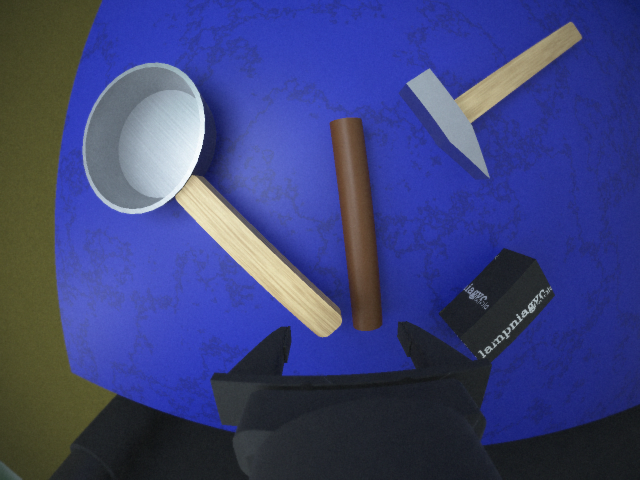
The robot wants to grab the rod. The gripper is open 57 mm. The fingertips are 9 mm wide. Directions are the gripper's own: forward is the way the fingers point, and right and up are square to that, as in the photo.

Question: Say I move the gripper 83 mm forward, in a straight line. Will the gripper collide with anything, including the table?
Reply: Yes

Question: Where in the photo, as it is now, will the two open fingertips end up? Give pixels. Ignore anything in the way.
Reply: (301, 285) and (372, 283)

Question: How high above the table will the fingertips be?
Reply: -1 mm

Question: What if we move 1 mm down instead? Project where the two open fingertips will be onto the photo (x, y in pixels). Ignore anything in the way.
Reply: (291, 334) and (397, 330)

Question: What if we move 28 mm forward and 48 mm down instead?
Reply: (299, 376) and (383, 372)

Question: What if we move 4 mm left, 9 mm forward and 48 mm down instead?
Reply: (291, 392) and (382, 388)

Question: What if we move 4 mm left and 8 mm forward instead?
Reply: (285, 327) and (387, 323)

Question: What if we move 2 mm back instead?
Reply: (290, 335) and (398, 330)

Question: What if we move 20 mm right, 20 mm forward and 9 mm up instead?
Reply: (328, 304) and (423, 299)

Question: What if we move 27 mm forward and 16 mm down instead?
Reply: (296, 336) and (386, 332)
